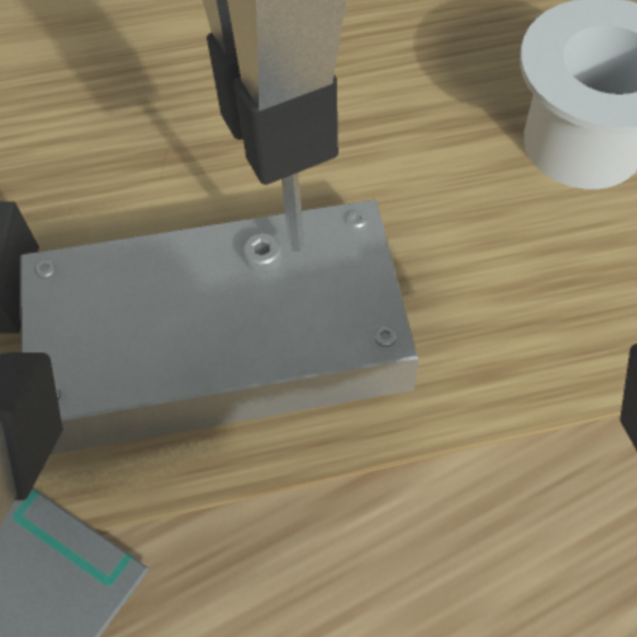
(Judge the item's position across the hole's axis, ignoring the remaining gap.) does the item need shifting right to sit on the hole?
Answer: no
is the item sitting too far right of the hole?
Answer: yes
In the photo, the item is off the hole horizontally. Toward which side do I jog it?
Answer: The left side
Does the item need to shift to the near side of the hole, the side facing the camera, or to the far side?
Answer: far
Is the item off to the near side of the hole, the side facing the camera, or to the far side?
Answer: near
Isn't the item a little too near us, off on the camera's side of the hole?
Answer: Yes
